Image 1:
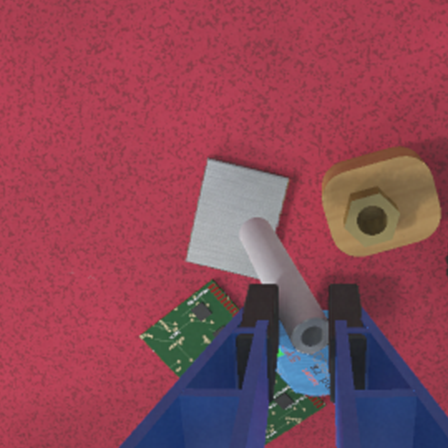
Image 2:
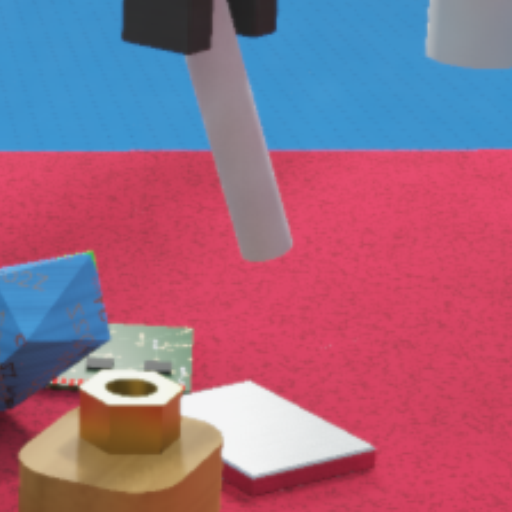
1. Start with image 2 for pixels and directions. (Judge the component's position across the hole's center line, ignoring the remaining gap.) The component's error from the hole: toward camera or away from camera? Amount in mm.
Away from camera, 30.3 mm.
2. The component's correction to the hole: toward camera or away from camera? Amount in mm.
Toward camera, 30.3 mm.
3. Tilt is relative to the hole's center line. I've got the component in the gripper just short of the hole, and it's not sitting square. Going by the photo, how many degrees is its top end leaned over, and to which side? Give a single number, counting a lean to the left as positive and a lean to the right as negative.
17°
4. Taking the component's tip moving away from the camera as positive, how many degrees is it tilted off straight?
9°
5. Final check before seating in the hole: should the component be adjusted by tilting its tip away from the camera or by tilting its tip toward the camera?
It should be adjusted by tilting its tip 9° toward the camera.
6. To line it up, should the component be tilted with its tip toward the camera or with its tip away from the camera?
Tilt it 9° with its tip toward the camera.
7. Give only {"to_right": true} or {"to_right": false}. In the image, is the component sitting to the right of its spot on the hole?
{"to_right": true}
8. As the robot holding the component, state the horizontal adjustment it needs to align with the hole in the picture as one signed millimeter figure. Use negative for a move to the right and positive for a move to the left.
+26.1 mm
